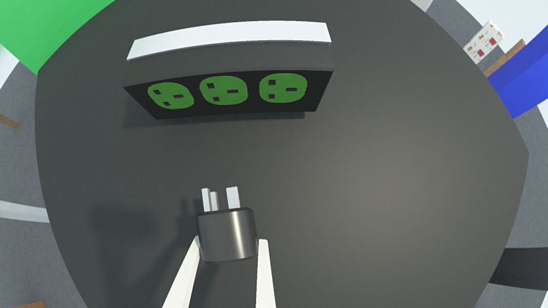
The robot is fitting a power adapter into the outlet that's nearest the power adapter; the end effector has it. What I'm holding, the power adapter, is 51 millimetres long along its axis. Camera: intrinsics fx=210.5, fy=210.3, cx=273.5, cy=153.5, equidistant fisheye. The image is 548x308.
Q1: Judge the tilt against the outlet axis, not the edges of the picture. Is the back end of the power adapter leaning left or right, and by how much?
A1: Right, 7.0°
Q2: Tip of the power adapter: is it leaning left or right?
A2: Left.
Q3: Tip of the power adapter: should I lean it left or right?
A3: Right.
